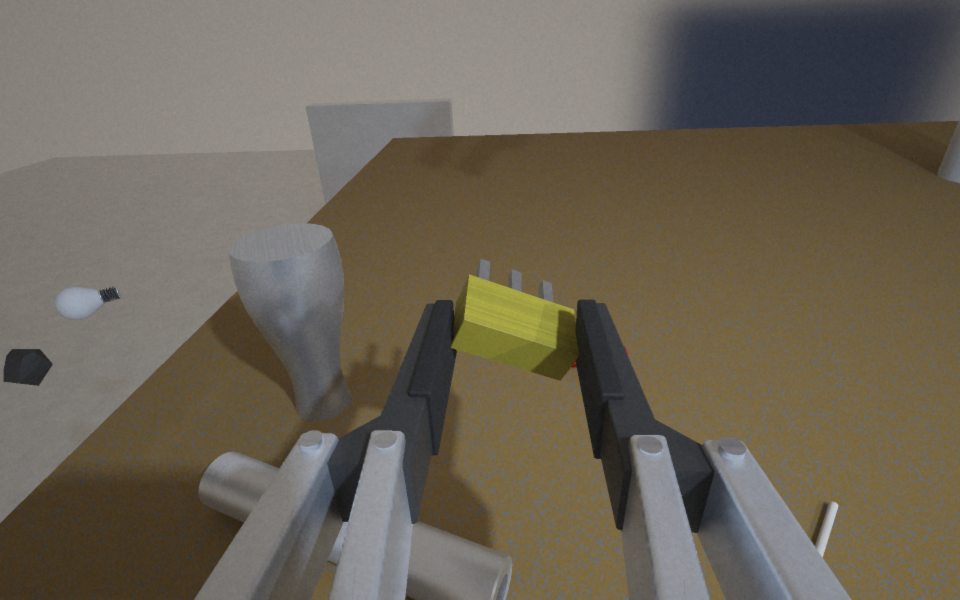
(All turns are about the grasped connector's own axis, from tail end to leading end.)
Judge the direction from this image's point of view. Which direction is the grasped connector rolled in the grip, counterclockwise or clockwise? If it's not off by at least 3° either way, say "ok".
clockwise
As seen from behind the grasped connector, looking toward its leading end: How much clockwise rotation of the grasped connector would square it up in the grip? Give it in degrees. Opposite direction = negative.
-24
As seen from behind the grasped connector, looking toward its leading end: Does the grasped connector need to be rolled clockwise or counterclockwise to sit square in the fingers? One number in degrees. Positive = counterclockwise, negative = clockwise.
24
